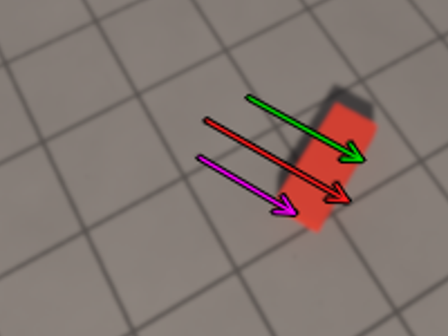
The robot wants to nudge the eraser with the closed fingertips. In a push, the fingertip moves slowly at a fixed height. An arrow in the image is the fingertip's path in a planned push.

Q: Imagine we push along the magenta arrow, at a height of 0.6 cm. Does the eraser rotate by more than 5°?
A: Yes.
